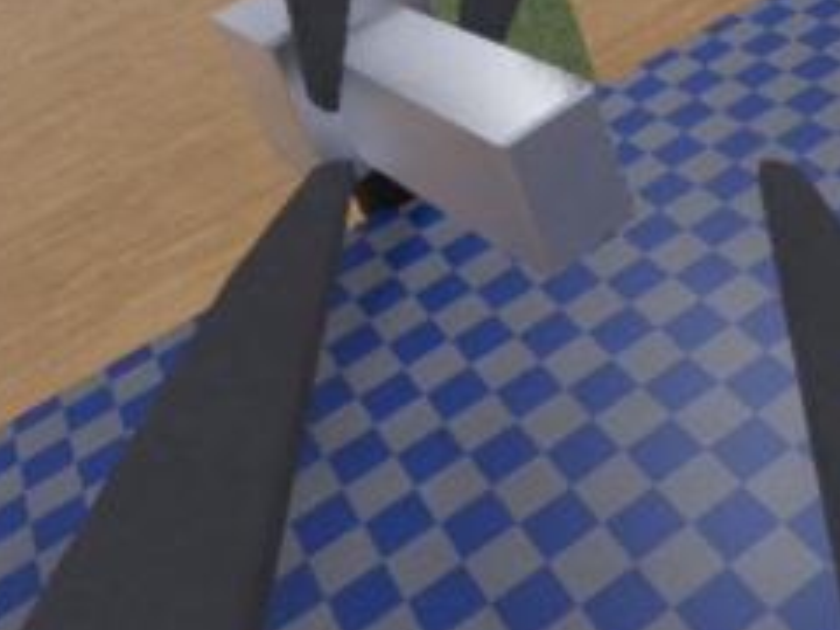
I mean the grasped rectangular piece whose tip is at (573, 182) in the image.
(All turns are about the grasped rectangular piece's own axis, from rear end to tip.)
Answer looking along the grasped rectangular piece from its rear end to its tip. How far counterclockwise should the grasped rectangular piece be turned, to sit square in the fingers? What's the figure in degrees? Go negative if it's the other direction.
29
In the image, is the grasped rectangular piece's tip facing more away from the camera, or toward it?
toward
